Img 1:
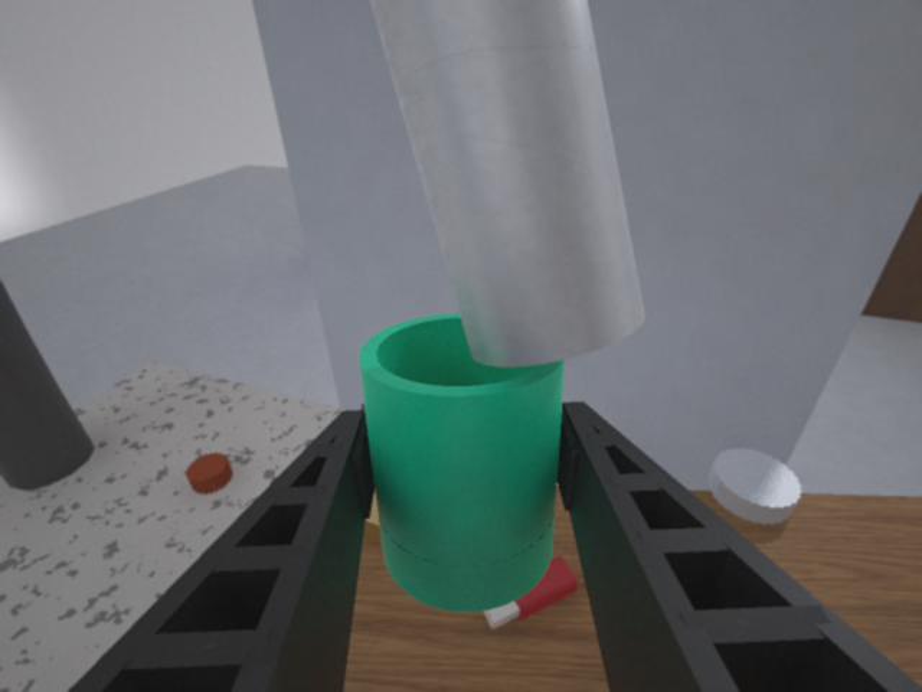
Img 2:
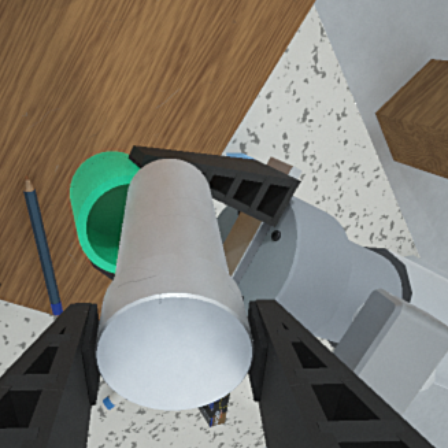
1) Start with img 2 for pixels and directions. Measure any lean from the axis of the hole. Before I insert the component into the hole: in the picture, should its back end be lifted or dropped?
Lifted
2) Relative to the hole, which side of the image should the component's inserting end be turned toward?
Left
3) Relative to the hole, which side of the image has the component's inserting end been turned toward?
Right
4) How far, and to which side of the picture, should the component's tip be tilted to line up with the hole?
14° to the left
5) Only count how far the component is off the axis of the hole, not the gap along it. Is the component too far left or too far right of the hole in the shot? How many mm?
Right, 13.3 mm
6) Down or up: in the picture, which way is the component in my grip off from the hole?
up
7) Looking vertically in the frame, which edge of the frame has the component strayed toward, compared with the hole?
The top edge
